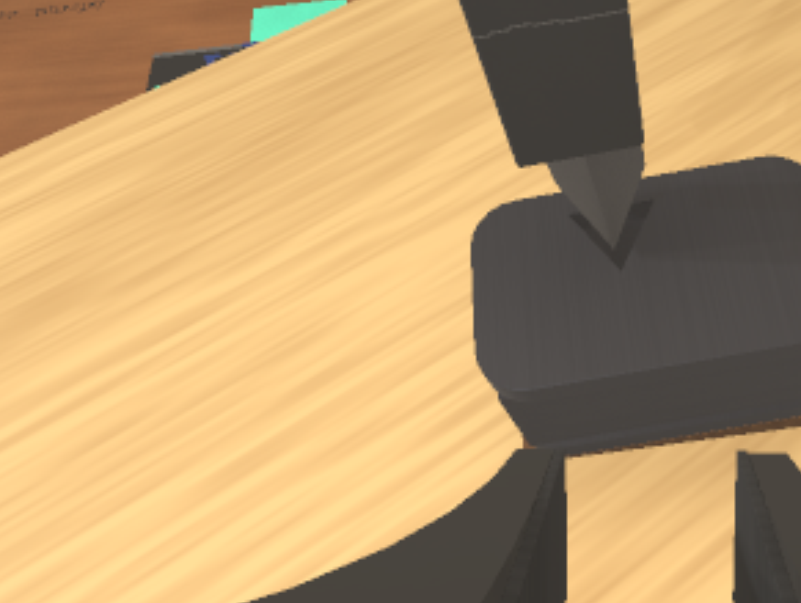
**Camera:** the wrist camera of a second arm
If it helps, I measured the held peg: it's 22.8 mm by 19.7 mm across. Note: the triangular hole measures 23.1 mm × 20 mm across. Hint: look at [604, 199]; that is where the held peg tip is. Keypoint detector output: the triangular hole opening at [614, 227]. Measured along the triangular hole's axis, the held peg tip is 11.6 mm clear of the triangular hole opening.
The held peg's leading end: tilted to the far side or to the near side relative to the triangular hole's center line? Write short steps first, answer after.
If it were straight, the held peg would be seen about 37° from end-on
It's seen about 19° from end-on
Its rear end leans 37 - 19 = 18° to the near side, so its leading end points to the far side
Final answer: far side
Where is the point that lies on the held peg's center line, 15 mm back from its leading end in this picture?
[598, 178]
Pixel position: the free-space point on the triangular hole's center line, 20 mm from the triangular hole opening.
[604, 180]
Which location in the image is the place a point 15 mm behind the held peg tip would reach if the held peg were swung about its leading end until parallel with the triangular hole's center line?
[596, 161]
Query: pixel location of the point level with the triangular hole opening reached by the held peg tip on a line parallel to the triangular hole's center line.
[610, 225]
